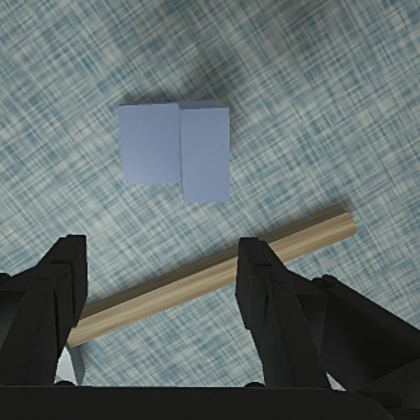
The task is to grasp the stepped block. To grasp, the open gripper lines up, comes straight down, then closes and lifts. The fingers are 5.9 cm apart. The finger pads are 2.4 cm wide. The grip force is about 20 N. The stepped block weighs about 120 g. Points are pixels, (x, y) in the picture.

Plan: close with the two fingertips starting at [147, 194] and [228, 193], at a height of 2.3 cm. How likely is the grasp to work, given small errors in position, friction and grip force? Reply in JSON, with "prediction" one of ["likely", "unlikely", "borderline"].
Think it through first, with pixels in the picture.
Way in: clear.
The fingers overlap it by 3.5 cm from their tips.
Width at the pads: 2.9 cm
Once gripped, the pads press on it head-on.
Weight: about 120 g
Center of mass: [186, 146], 3.0 cm horizontally from the middle of where it's gripped
The pads can hold that.
Answer: {"prediction": "likely"}
